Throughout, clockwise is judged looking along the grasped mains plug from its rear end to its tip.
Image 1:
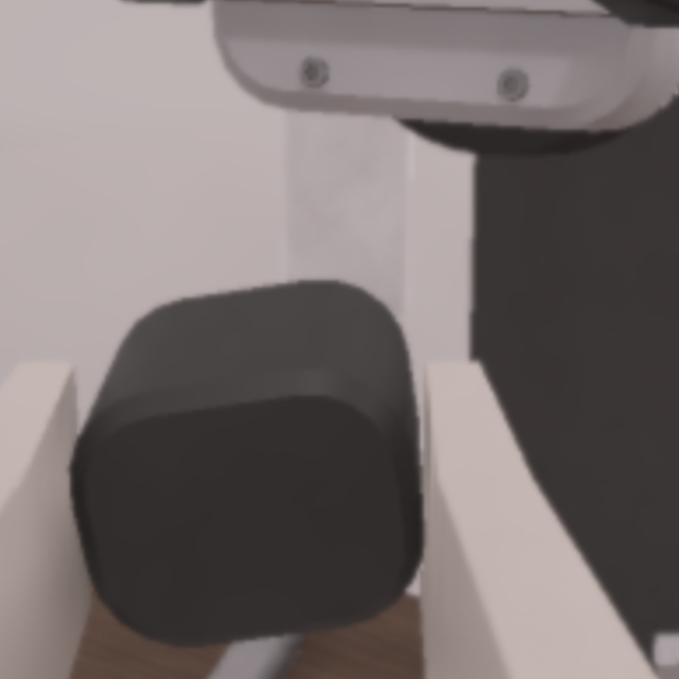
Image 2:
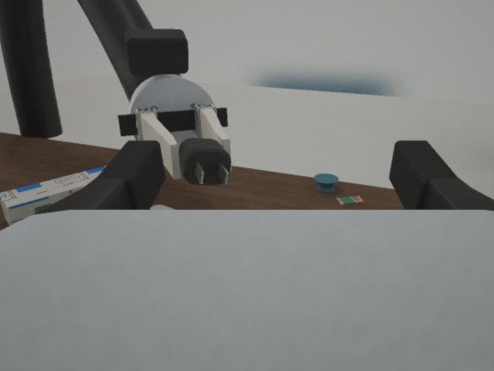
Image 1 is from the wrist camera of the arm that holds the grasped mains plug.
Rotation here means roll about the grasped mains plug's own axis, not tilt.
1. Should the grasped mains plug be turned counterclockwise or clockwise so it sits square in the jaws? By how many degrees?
clockwise, 9°
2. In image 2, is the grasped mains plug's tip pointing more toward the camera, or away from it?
toward
